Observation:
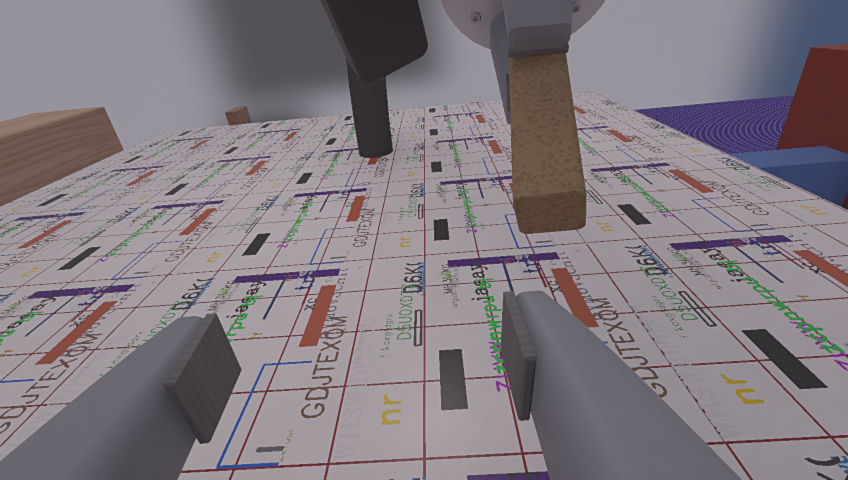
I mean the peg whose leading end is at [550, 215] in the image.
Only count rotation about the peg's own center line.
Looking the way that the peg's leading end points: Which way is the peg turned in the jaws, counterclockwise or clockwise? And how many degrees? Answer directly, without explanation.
9° clockwise

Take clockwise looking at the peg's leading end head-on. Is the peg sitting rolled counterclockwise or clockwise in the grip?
counterclockwise

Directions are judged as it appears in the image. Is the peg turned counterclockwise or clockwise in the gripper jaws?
counterclockwise
